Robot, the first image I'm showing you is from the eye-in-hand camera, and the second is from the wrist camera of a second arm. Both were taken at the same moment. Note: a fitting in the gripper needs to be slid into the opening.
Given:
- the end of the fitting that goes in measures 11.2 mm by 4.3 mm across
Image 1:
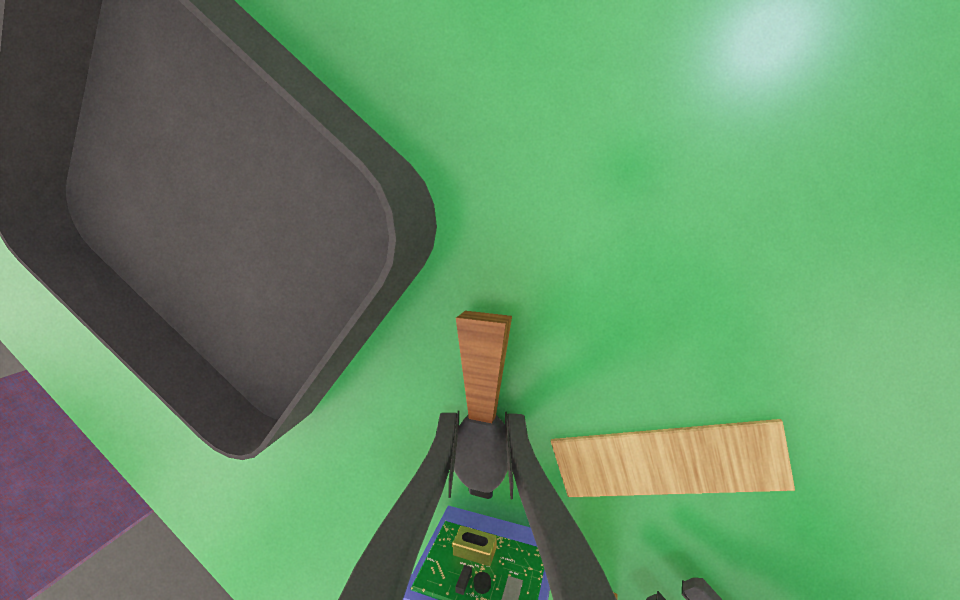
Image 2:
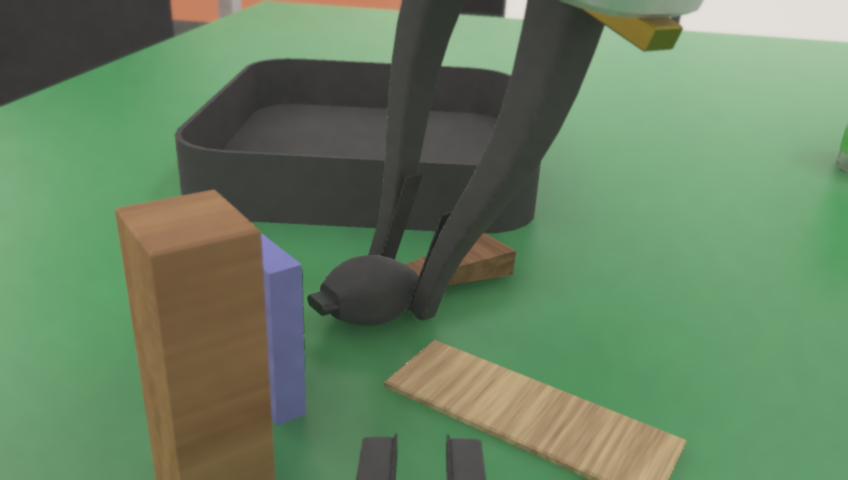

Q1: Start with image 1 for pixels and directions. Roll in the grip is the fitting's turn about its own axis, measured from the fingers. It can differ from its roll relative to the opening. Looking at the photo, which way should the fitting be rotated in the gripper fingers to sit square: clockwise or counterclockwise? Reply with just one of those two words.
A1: counterclockwise
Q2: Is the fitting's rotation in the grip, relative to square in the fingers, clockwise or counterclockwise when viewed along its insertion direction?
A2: Clockwise
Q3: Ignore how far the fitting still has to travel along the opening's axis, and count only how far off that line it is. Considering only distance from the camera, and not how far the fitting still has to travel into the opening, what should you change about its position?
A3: Move it closer to the camera
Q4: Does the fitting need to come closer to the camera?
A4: Yes.
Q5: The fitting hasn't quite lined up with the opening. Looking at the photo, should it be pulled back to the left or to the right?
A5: It should be pulled back to the left.
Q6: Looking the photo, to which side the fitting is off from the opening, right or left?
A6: Right
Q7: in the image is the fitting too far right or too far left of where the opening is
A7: too far right
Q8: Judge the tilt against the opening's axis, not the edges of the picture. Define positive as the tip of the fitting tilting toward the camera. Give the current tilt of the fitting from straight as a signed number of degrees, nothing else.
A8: 2
